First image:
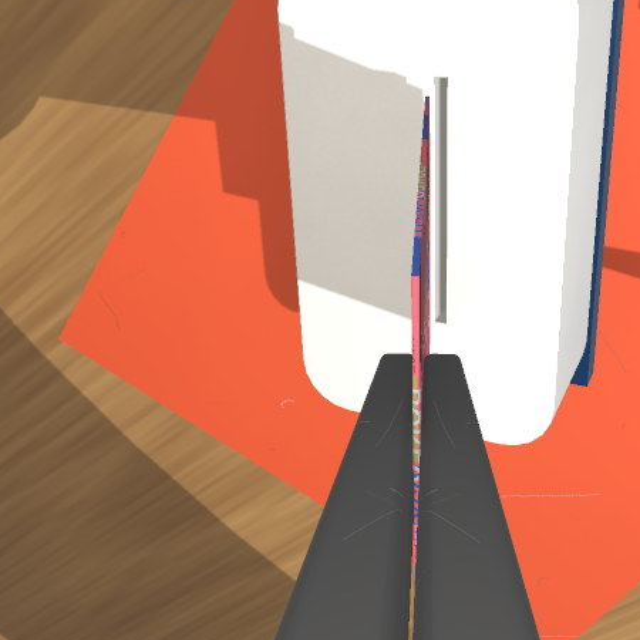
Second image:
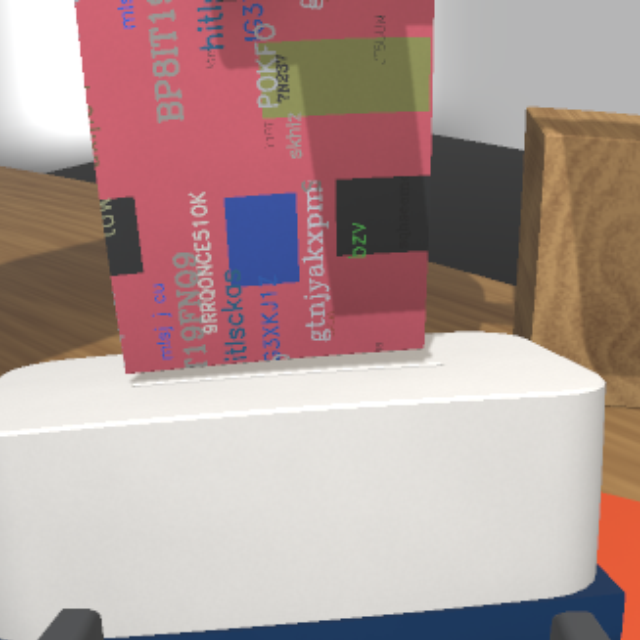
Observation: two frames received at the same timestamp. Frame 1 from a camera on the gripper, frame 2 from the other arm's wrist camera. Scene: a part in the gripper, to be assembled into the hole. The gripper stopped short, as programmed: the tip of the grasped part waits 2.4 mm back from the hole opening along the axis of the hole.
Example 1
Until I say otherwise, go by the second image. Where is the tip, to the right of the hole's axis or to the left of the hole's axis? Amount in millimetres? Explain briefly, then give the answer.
Tip at (275,359), hole at (289,373)
Gap along the axis ≈ 2.4 mm
Pushed straight in, it lands at (276,372)
Its miss has a component of 13.1 px left
Scale that way ≈ 5.59 px/mm
Offset = 13.1 / 5.59 = 2.3 mm
Answer: left, 2.3 mm
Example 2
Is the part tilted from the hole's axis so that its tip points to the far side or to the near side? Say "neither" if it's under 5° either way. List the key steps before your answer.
If it were straight, the part would be seen about 80° from end-on
It's seen about 59° from end-on
Its rear end leans 80 - 59 = 21° to the near side, so its tip points to the far side
Answer: far side
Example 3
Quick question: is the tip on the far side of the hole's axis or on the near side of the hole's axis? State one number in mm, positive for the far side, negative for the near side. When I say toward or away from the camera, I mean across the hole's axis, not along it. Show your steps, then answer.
The second image: tip at (275,359), hole at (289,373)
The first image: tip at (427,220), hole at (440,207)
Let g be the gap along the axis, d the offset away from the second image's camera, and s the offset to the right in the second image
s ≈ -2.3 mm
In the second image it looks 2.7 mm out along the axis: 0.98 g + 0.19 d = 2.7
In the first image it looks 0.2 mm across the axis (down is positive): -0.75 d - 0.66 s = 0.2
Solving: g = 2.4 mm, d = 1.8 mm
Answer: 1.8
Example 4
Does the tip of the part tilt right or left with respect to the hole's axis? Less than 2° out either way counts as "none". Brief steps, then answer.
Tip at (275,359)
50 mm back along its center line: (260,86)
If it were straight, that would be at (260,80)
The difference has a component of 1.2 px right
At about 6.13 px/mm, that's 1.2 / 6.13 = 0.2 mm
Its rear end leans asin(0.2 / 50) = 0° that way
Answer: none
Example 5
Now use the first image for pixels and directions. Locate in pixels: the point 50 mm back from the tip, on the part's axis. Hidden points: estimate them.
(423,332)
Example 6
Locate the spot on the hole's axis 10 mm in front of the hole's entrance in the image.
(422,222)
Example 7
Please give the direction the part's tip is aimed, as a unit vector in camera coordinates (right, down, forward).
[0.05, -0.42, 0.91]
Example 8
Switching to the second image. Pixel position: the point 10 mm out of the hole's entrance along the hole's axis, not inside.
(286,318)
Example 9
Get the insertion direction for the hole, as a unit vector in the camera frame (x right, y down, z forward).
[0.05, 0.94, 0.34]
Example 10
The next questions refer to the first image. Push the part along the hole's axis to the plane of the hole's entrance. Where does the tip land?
(432,216)
